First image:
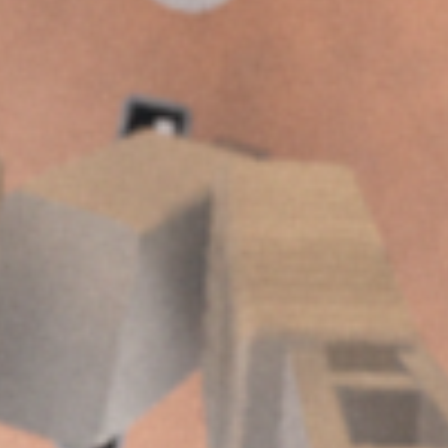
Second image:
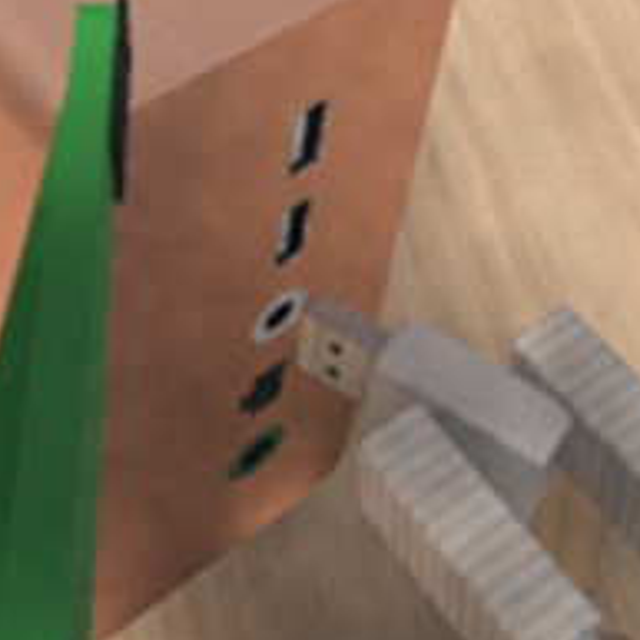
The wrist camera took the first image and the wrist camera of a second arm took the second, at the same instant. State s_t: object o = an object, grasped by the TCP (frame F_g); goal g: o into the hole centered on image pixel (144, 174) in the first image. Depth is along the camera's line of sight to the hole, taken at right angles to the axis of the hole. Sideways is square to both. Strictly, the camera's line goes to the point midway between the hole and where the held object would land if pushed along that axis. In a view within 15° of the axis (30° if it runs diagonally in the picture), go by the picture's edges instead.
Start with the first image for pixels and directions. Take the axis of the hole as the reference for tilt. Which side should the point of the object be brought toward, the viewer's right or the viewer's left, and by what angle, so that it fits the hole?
The viewer's left, 16°
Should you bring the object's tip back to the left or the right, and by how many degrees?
The left, 16°
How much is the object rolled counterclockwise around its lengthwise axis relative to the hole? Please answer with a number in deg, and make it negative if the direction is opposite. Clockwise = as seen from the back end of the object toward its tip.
0
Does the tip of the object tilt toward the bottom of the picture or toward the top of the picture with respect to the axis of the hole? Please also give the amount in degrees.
Down, 1°
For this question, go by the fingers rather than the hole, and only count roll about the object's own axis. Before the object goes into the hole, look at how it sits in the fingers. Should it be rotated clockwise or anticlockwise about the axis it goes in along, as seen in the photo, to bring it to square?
It should be rotated anticlockwise.
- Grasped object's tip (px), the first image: (231, 213)
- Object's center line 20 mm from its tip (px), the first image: (142, 266)
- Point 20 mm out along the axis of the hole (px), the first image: (121, 224)
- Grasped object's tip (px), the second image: (307, 328)
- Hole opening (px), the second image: (292, 232)
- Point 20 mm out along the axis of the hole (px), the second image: (389, 329)
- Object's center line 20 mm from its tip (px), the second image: (437, 404)
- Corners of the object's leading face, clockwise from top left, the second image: (320, 289), (313, 343), (295, 365), (301, 311)
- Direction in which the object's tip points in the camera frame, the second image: [-0.82, -0.42, 0.40]
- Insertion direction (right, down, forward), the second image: [-0.63, -0.58, 0.51]
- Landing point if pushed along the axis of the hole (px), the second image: (247, 265)
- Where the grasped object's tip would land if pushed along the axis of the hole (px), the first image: (237, 182)
